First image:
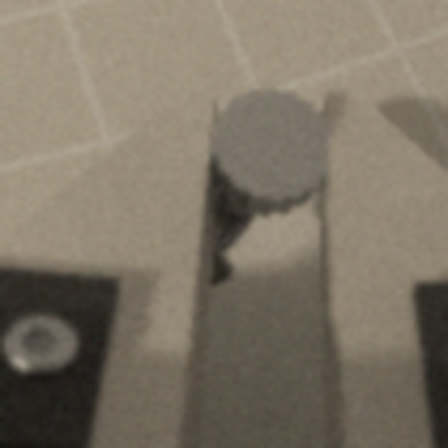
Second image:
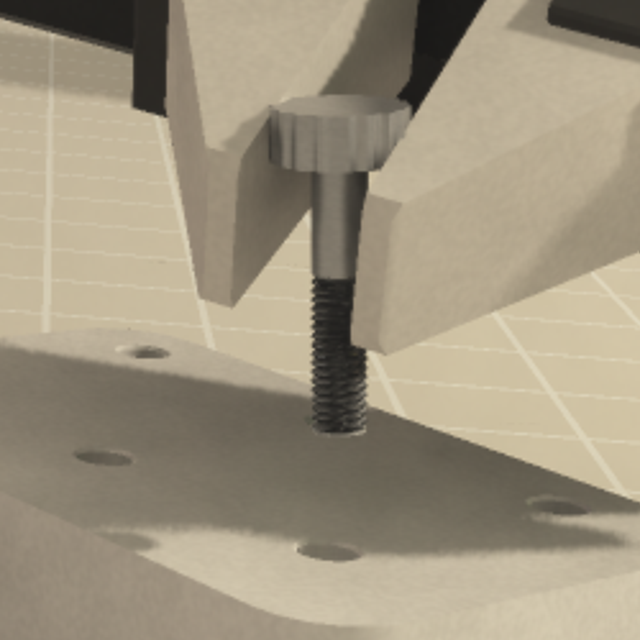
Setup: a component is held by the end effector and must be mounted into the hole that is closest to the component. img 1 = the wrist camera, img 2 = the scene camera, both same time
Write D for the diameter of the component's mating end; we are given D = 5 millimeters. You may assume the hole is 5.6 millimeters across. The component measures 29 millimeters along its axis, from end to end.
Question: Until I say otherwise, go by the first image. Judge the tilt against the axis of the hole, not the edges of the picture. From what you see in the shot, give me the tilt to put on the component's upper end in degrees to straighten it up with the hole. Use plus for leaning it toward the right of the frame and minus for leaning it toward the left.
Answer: -6°
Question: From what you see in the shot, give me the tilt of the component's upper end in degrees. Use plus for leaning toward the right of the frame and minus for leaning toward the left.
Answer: 6°
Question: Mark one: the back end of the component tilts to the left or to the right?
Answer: right
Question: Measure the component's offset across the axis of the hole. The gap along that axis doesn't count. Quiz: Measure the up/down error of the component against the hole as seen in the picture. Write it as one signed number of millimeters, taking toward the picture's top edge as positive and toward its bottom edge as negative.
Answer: +1 mm
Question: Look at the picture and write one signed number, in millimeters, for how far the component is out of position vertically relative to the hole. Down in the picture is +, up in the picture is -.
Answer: -1 mm
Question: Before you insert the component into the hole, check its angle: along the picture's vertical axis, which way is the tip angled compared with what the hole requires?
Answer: Down
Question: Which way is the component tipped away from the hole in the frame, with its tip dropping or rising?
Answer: dropping
